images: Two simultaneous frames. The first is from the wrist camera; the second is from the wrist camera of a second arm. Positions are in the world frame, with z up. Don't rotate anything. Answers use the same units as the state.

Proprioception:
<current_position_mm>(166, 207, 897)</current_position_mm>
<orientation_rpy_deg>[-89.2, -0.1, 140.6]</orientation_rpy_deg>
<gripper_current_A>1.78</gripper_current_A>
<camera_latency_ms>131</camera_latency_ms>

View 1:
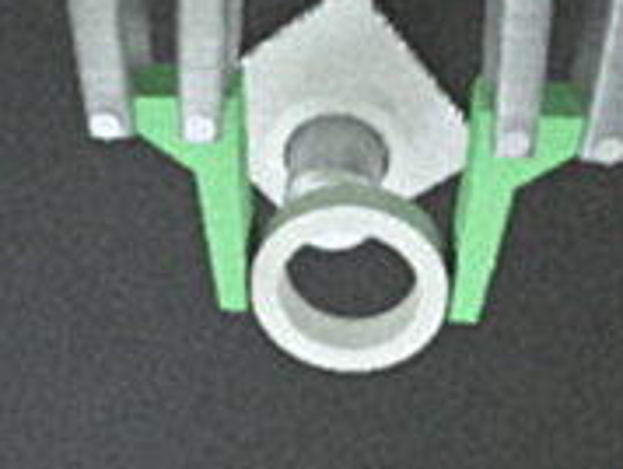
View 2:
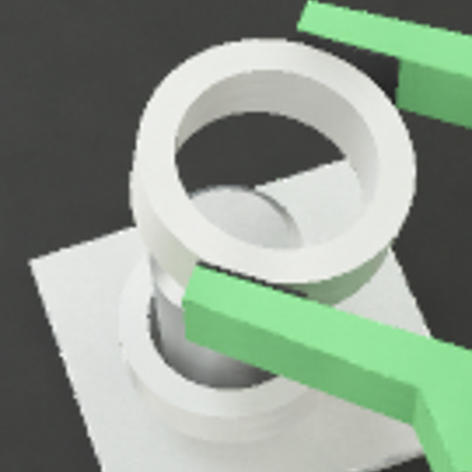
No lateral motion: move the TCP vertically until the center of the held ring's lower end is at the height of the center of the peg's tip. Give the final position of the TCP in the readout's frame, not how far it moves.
(166, 207, 872)
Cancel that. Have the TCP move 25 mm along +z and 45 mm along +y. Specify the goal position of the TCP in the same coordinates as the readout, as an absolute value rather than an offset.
(166, 252, 922)
